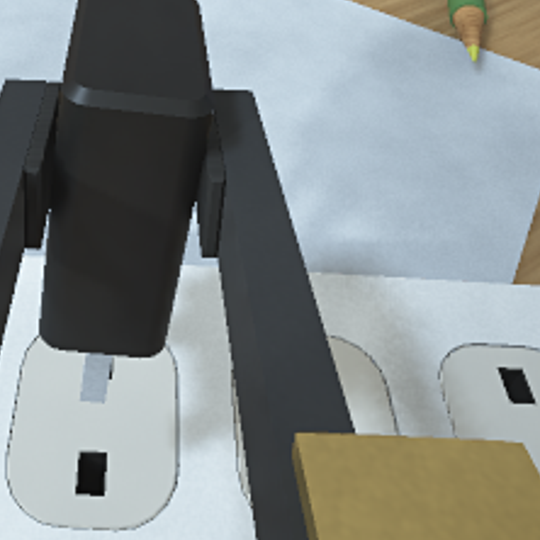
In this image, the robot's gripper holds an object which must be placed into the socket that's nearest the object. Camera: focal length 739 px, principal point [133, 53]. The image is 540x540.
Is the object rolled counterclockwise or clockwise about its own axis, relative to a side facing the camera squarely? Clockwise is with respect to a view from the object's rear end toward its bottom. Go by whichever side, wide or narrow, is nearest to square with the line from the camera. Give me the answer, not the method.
Counterclockwise
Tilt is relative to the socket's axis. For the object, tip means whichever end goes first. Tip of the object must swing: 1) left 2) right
2
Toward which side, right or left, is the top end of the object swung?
right
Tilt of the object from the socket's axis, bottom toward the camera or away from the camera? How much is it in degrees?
10° toward
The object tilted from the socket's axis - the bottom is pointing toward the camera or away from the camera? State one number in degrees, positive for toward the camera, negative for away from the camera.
10
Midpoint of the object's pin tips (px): [97, 332]
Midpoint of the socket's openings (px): [96, 413]
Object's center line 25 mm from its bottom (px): [112, 222]
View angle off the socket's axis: 26°
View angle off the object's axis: 41°
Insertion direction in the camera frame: [-0.04, 0.79, 0.61]
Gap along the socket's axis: 27.7 mm
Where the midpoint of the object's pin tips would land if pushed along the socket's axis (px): [95, 410]
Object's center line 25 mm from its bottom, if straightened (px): [99, 242]
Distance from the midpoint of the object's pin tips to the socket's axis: 0.8 mm
